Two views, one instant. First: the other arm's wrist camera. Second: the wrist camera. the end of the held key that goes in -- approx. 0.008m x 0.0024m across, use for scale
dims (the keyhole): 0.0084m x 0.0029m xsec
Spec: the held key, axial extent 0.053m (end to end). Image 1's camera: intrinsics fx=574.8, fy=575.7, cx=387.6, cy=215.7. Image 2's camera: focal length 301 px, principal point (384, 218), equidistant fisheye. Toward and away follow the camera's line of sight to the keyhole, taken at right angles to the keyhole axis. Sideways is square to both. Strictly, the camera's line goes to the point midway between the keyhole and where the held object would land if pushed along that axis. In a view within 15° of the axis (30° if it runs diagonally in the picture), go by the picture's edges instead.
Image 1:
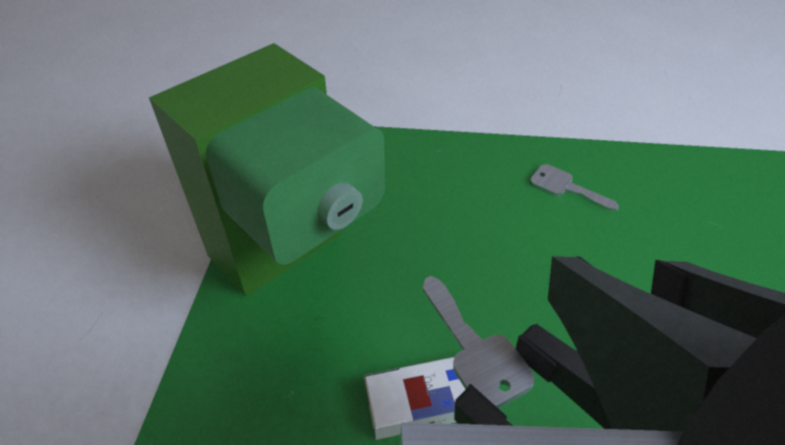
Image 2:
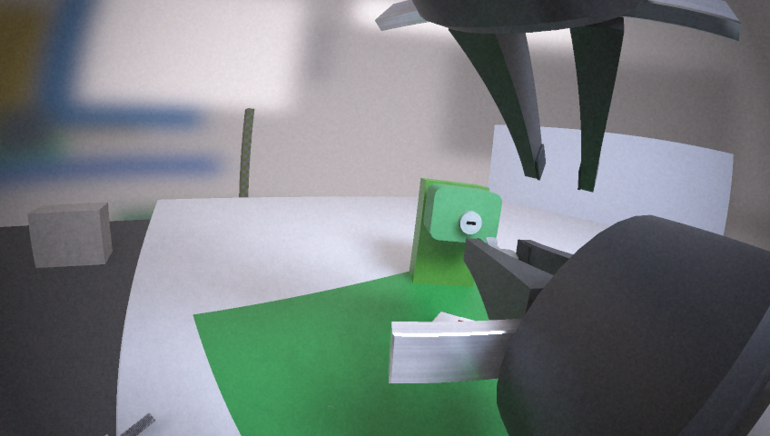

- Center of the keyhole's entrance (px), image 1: (345, 210)
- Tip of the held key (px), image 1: (428, 279)
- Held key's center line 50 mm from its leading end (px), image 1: (505, 390)
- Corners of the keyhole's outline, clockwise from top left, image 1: (337, 212), (352, 202), (353, 207), (337, 217)
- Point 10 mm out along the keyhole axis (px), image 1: (361, 222)
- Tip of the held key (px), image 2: (491, 238)
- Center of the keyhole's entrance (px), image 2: (471, 223)
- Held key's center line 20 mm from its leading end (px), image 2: (493, 245)
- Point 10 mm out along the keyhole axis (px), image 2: (474, 225)
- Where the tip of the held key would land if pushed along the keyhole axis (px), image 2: (471, 224)
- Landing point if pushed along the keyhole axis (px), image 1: (345, 211)
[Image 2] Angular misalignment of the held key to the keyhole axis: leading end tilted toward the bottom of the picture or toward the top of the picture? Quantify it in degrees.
Down, 1°
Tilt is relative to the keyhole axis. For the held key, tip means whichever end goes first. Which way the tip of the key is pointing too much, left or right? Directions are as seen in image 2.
It points too much to the right.
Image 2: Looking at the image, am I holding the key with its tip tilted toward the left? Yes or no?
No
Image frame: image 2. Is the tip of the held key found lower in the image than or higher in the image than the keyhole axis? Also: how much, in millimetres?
Lower, 0.8 mm
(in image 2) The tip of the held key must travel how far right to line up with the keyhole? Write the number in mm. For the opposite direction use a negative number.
0.1
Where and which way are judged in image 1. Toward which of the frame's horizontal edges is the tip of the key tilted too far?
Toward the top edge
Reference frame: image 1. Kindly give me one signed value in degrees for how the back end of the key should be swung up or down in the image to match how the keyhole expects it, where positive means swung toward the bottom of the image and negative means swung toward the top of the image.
-14°
